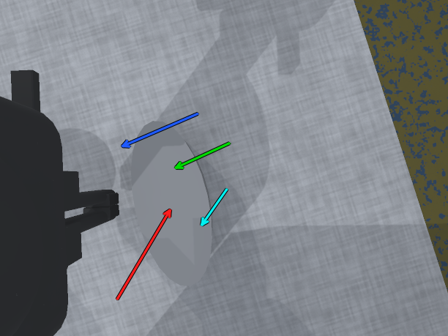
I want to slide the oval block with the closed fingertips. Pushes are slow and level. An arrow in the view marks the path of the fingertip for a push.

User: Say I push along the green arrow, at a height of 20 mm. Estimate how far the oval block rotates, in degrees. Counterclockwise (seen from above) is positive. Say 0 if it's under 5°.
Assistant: 21
